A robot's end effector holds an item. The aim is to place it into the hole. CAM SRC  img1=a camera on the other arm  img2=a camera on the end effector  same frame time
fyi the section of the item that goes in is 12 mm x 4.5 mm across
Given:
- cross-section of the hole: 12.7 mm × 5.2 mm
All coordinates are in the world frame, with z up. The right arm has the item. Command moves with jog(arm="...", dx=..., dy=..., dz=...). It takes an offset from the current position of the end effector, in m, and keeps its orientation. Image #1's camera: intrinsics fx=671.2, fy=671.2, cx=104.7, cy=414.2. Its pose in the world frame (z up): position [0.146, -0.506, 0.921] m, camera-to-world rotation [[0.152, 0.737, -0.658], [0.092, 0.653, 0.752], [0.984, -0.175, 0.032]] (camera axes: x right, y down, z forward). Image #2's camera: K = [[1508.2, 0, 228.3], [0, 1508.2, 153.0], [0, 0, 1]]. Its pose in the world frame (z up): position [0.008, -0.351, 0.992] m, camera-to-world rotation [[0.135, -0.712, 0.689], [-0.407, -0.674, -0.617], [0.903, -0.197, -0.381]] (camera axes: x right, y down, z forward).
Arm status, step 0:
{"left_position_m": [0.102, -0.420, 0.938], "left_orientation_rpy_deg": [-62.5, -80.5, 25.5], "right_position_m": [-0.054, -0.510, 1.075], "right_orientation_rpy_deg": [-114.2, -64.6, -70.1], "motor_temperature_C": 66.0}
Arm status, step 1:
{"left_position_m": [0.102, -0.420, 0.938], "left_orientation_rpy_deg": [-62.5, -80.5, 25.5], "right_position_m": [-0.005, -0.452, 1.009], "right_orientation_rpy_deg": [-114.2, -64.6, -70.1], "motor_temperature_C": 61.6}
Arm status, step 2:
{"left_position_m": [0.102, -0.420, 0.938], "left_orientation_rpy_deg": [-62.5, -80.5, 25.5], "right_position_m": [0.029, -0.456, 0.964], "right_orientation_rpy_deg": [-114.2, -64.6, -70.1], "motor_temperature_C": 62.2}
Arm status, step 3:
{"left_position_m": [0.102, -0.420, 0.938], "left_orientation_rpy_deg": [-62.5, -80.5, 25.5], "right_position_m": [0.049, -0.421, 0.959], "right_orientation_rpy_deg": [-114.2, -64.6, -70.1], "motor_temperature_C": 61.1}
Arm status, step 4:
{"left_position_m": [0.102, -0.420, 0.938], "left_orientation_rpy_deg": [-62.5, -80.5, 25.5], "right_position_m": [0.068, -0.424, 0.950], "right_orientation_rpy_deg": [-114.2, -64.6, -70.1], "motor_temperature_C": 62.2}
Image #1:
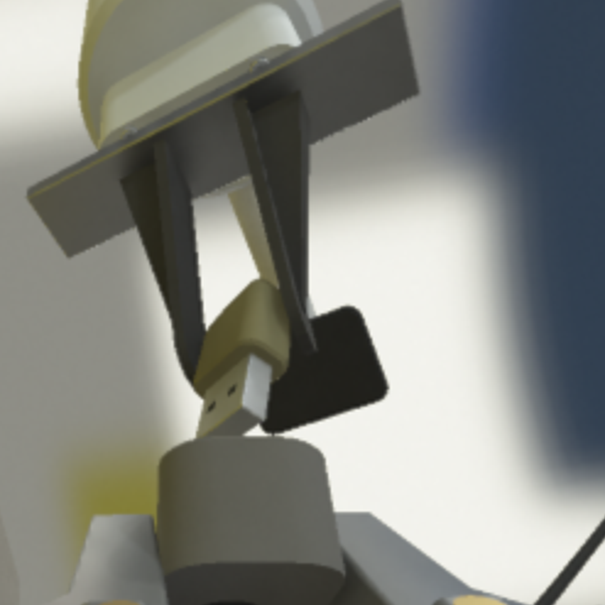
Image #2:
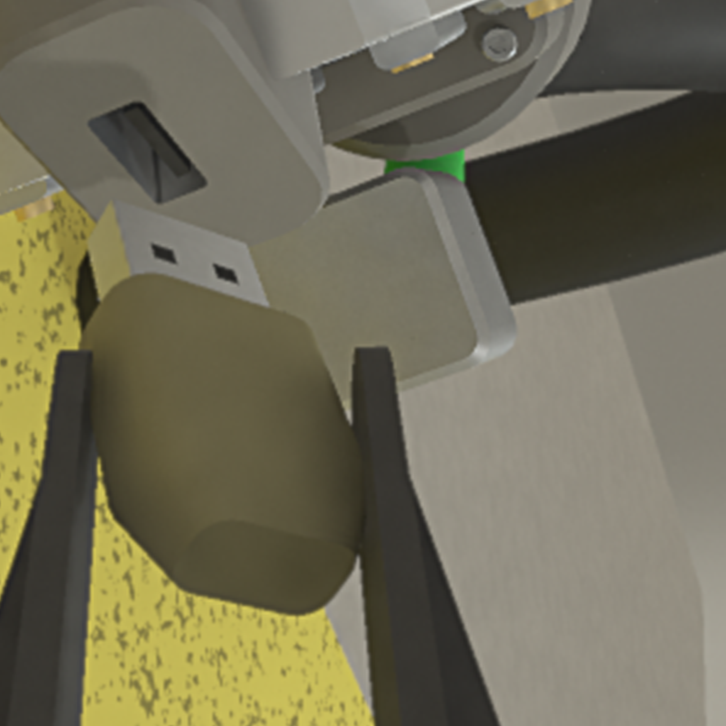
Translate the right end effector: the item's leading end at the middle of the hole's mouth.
jog(arm="right", dx=0.012, dy=-0.001, dz=-0.004)

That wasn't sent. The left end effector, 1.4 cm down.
jog(arm="left", dx=0.000, dy=0.000, dz=-0.014)

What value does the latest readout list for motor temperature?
62.2 C
